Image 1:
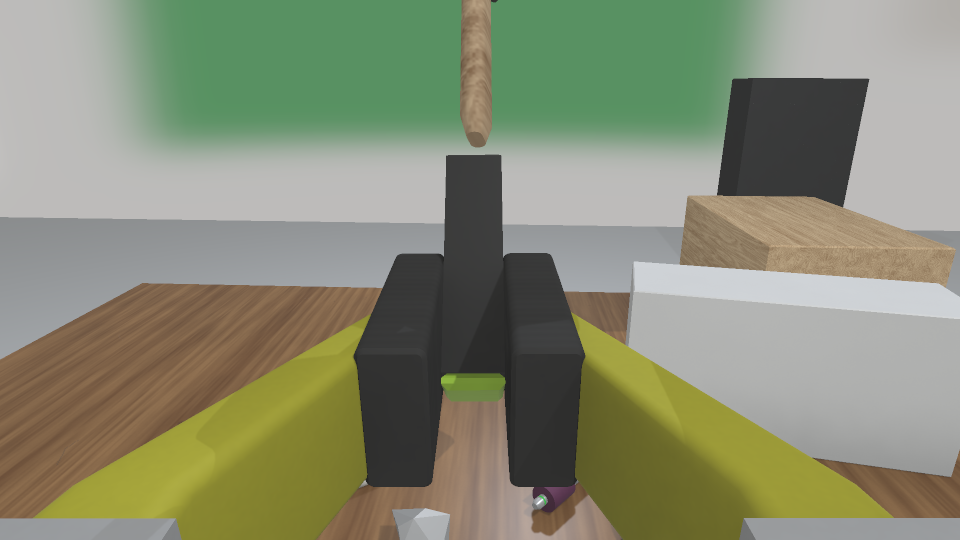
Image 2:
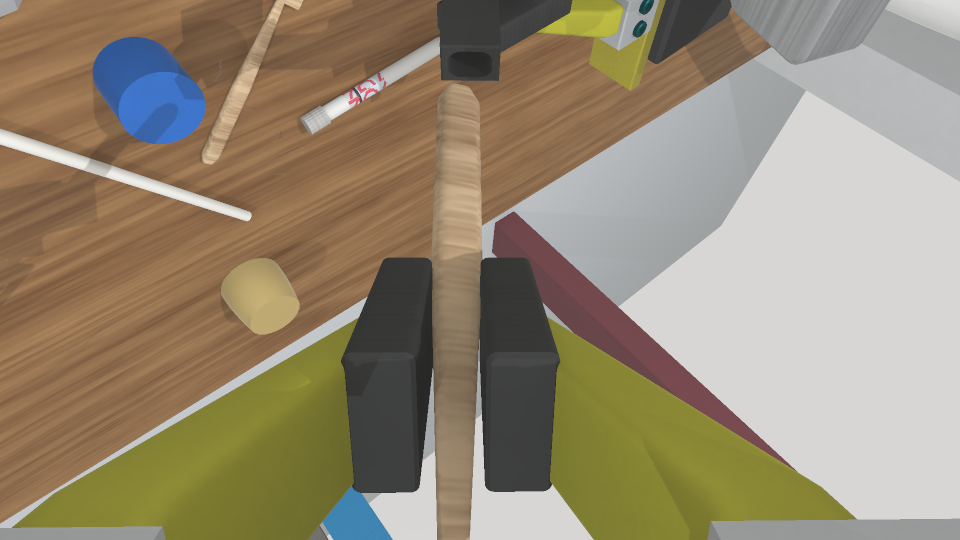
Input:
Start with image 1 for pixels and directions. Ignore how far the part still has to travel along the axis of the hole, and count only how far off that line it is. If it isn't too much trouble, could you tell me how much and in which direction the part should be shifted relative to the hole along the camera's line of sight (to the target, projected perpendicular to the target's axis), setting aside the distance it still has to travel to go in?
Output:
2.3 mm toward the camera

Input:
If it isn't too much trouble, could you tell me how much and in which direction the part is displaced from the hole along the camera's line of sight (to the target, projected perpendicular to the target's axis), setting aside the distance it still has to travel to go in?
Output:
2.3 mm away from the camera
